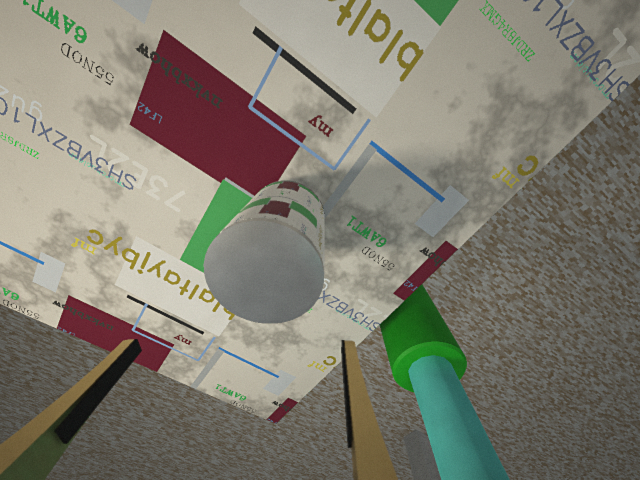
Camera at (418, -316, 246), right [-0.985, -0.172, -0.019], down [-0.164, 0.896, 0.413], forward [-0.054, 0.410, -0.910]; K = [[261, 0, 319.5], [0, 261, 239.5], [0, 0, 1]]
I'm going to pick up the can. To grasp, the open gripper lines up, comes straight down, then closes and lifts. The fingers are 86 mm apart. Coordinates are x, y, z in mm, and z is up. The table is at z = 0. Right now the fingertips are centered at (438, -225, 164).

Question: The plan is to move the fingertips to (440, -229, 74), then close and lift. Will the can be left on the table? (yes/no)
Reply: no

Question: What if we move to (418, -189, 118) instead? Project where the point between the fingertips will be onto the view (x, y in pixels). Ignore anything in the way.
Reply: (289, 334)

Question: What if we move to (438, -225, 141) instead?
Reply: (253, 309)

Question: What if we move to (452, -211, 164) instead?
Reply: (208, 363)

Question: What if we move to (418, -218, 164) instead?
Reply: (284, 363)

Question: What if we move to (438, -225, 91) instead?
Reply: (272, 260)

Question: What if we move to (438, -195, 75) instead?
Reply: (272, 283)

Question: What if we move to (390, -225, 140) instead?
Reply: (346, 321)

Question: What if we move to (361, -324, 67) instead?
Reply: (417, 124)
